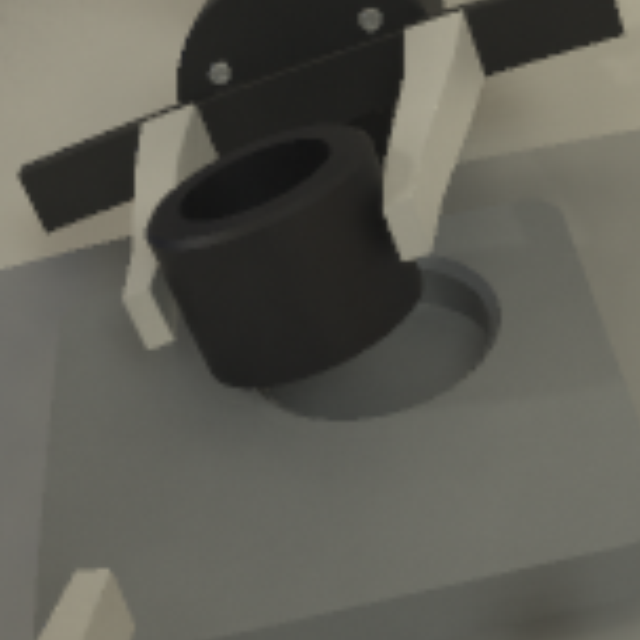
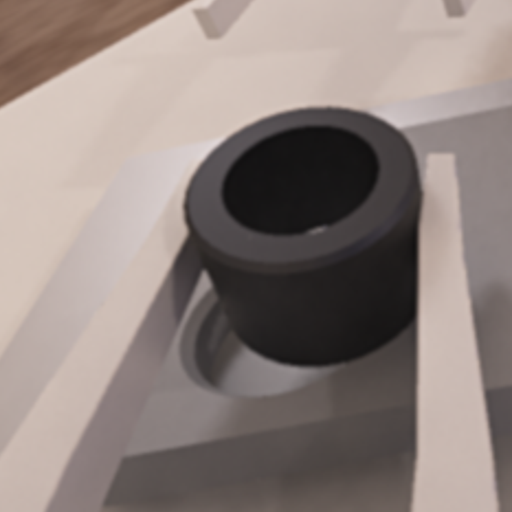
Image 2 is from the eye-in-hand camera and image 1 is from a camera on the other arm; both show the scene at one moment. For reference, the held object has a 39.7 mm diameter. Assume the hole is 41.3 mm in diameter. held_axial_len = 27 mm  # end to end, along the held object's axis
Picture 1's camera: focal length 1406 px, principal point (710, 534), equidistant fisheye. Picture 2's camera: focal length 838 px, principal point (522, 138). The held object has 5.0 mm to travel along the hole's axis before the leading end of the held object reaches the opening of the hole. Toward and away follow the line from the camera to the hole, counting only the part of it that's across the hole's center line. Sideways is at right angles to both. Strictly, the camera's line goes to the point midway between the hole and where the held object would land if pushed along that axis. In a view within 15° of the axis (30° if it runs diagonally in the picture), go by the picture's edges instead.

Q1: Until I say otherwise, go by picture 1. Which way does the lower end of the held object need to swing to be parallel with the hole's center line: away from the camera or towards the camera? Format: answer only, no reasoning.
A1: away
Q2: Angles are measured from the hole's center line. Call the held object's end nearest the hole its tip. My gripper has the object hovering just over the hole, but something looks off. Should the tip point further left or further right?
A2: Further left.
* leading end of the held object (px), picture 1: (313, 318)
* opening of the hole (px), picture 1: (370, 330)
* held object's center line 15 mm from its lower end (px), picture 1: (281, 243)
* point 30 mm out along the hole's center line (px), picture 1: (337, 185)
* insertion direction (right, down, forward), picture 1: [0.02, 0.67, 0.74]
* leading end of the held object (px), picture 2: (330, 277)
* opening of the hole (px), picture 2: (294, 304)
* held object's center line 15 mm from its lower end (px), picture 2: (315, 225)
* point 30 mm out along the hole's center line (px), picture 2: (236, 181)
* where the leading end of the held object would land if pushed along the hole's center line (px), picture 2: (338, 296)
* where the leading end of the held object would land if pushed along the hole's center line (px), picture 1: (319, 341)
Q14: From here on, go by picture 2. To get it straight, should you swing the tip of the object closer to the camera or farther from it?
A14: closer
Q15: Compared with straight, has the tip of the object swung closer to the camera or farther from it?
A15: farther
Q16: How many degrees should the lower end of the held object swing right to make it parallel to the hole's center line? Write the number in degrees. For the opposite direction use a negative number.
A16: 4.0
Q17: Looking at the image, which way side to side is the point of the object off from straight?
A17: Left
